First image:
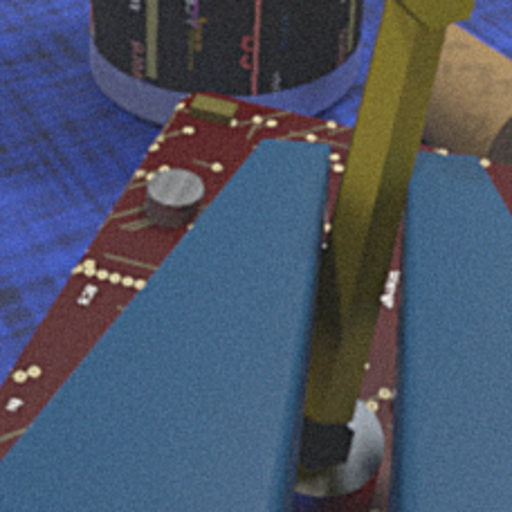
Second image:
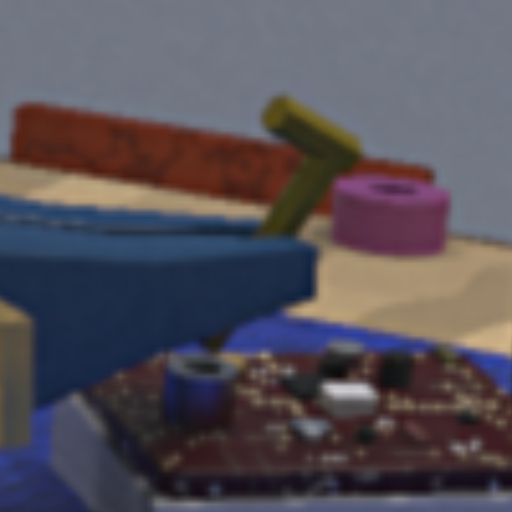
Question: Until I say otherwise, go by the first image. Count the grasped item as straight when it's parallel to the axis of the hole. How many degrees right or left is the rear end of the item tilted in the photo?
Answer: 3° right.

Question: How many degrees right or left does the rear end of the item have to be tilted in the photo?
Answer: 3° left.

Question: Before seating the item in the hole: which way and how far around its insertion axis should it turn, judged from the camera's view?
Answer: clockwise 10°

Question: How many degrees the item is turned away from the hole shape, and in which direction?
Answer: 10° counterclockwise

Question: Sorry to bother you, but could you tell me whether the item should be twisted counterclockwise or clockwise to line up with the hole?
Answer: Clockwise

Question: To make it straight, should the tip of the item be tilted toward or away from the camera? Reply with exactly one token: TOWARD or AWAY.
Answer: AWAY

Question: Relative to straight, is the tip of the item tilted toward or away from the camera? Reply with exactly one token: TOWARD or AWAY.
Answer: TOWARD
